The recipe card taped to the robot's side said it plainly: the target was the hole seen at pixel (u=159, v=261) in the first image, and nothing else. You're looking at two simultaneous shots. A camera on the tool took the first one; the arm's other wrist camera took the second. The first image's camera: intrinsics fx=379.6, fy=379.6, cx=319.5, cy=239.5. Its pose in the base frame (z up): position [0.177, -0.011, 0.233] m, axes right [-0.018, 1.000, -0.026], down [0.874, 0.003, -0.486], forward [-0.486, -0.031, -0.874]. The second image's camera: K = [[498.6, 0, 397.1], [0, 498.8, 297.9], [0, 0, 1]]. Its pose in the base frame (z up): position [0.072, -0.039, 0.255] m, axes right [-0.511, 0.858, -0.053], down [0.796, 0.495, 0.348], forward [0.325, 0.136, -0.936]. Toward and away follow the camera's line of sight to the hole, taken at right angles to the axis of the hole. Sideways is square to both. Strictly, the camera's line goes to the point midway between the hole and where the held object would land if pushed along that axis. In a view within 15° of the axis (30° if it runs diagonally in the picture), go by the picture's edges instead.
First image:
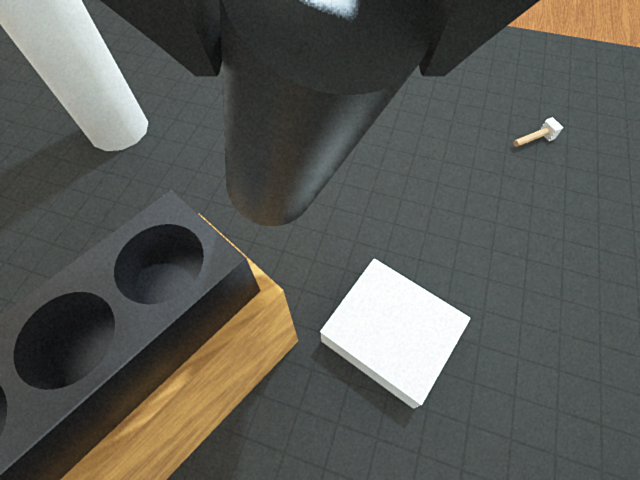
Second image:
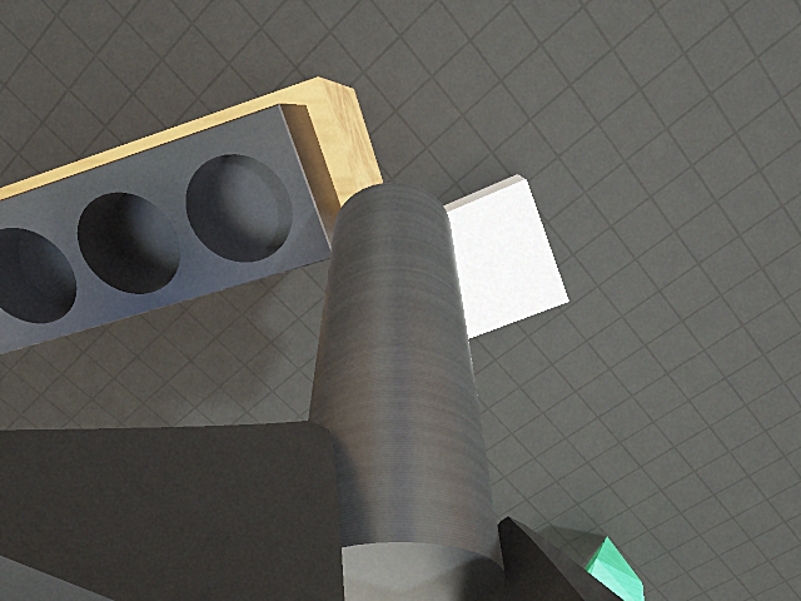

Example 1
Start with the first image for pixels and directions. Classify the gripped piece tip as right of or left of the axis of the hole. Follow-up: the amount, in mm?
44.7 mm right
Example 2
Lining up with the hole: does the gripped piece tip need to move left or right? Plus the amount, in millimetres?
44.7 mm left
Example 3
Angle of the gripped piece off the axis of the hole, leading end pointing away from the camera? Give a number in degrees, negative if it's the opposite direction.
23
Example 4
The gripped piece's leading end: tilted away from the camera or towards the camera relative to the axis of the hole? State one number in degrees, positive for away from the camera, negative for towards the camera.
23
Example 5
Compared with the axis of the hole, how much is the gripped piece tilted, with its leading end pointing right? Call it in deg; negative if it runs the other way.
-3
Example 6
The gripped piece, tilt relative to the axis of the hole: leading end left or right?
Left
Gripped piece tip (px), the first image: (271, 183)
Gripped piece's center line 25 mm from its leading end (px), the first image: (281, 153)
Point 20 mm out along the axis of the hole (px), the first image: (132, 232)
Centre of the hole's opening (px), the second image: (239, 210)
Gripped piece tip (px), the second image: (392, 233)
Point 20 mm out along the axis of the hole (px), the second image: (210, 225)
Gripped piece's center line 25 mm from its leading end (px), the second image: (393, 304)
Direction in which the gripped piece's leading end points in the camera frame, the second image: [-0.01, -0.69, 0.72]
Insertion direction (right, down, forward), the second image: [0.05, -0.35, 0.94]
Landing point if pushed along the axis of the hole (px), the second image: (396, 220)
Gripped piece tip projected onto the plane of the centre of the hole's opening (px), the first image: (277, 211)
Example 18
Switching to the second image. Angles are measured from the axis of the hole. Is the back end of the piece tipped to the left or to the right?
right
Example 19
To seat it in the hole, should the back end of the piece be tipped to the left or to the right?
left
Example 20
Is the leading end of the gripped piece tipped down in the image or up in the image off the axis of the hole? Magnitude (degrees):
23° up
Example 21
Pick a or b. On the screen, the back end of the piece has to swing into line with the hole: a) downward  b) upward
b
